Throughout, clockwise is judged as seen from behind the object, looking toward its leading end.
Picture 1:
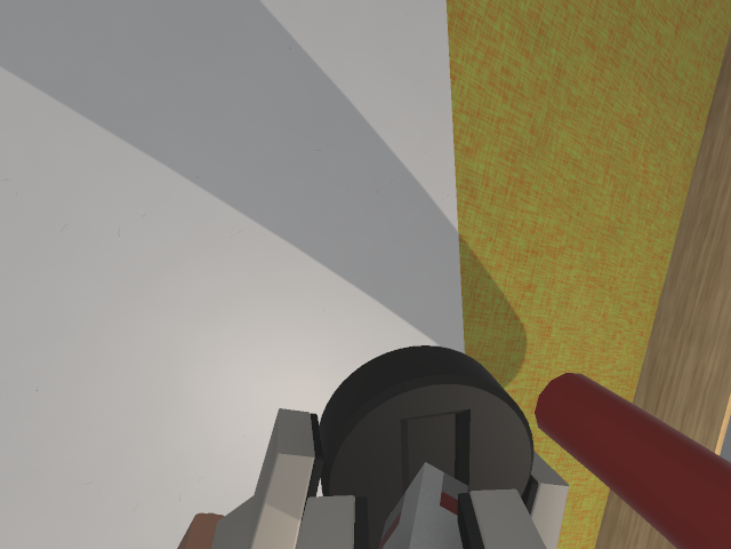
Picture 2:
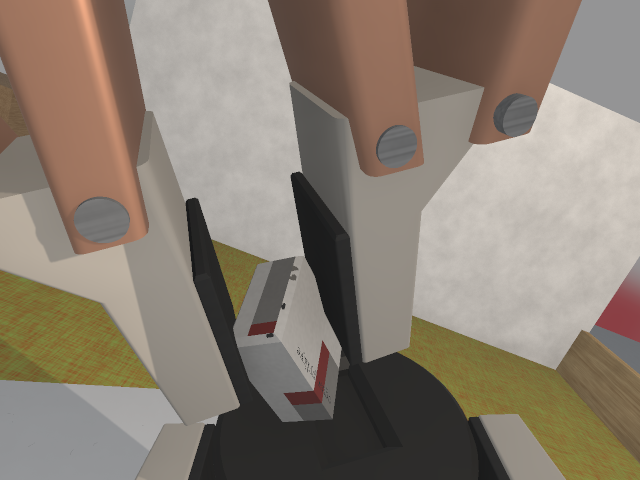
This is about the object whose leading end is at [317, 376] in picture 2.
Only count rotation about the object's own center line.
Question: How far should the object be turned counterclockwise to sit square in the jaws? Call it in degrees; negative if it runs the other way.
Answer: +28
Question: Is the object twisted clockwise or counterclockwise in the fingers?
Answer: Clockwise
